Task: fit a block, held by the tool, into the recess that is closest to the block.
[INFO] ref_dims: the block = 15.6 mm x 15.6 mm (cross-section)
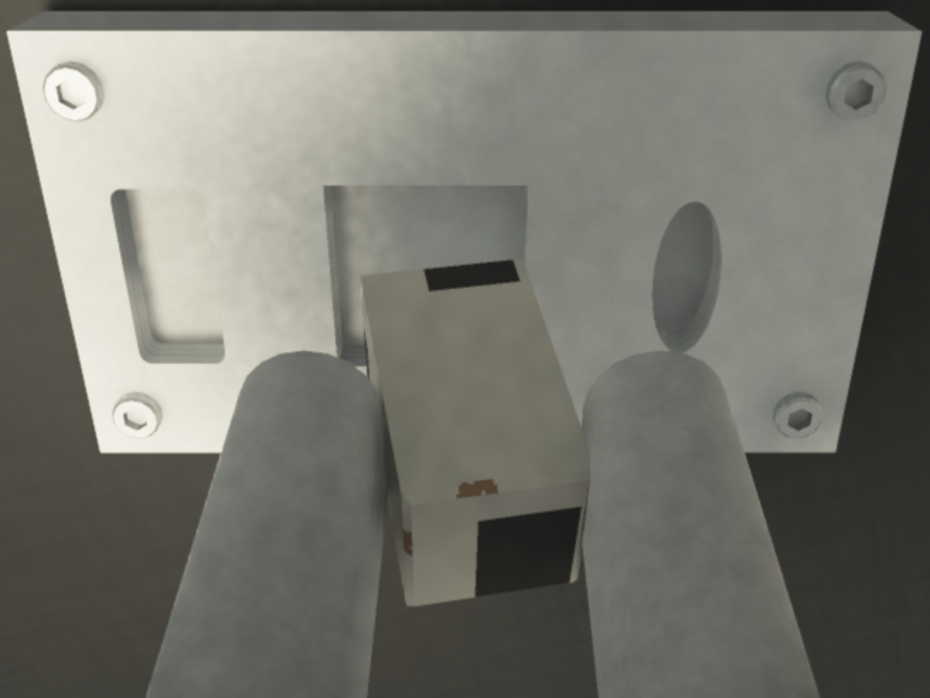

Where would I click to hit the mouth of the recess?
(428, 280)
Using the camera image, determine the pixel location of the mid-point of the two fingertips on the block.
(482, 448)
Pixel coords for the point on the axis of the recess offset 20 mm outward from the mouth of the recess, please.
(419, 367)
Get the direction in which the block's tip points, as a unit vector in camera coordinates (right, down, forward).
[-0.20, -0.74, 0.65]
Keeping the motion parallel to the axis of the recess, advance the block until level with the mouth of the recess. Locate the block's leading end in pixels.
(444, 281)
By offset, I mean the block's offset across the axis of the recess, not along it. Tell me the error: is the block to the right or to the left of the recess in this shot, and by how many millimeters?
To the right, 2 millimeters
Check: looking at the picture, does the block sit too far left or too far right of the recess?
Too far right
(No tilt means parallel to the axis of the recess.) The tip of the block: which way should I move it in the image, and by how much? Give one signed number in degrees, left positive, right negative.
-13.0°
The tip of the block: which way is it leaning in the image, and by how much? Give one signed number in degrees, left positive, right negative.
13.0°
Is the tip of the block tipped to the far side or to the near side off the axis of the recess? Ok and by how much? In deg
15.7° to the near side
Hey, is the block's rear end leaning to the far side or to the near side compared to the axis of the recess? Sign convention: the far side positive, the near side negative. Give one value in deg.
15.7
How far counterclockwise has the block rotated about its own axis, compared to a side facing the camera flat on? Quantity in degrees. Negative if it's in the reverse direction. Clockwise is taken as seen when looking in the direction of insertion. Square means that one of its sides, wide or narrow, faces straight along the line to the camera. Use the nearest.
-10.6
